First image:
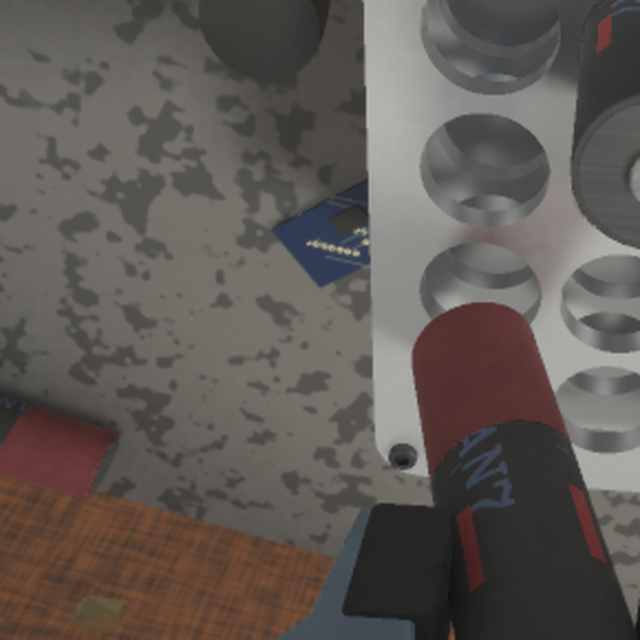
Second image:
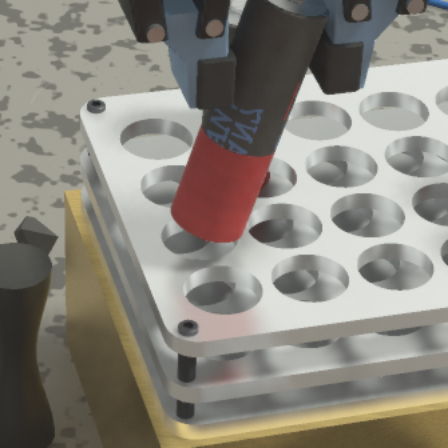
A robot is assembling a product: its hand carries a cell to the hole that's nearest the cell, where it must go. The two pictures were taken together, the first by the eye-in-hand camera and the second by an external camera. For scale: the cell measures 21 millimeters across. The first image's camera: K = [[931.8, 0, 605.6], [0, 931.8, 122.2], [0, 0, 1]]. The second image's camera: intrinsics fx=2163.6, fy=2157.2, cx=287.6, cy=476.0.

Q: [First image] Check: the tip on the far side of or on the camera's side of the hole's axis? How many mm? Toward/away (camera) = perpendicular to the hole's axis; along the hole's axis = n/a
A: Far side, 5.2 mm
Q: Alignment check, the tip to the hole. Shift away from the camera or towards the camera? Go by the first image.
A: Towards
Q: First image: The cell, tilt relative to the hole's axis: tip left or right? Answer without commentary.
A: Left
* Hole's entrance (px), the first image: [480, 294]
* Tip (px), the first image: [473, 351]
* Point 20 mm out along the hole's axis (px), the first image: [463, 371]
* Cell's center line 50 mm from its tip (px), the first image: [538, 611]
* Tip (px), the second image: [206, 221]
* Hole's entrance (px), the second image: [199, 236]
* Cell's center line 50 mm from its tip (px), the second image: [266, 64]
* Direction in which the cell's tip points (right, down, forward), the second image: [-0.33, 0.76, 0.56]
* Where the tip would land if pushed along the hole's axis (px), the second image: [205, 247]
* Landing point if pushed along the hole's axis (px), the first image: [480, 318]
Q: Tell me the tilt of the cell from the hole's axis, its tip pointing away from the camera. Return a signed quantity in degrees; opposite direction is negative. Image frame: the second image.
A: -6
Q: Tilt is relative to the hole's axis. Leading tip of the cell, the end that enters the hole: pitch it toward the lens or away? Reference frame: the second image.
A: Away
